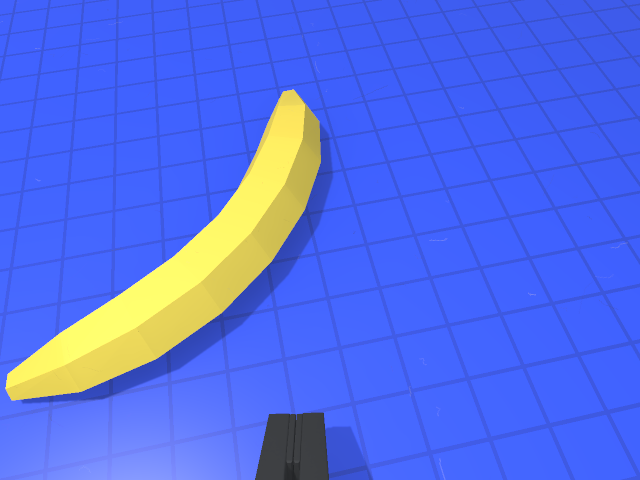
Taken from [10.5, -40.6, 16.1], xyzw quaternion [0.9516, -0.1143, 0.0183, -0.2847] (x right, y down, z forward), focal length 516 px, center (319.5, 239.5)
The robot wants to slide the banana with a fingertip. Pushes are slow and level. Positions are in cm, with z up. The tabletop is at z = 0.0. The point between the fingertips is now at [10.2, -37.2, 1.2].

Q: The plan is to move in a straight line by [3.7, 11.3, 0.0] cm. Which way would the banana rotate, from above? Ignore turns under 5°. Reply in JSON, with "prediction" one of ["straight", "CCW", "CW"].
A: {"prediction": "straight"}

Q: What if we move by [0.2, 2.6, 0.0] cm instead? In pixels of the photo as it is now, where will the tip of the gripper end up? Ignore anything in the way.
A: [287, 348]
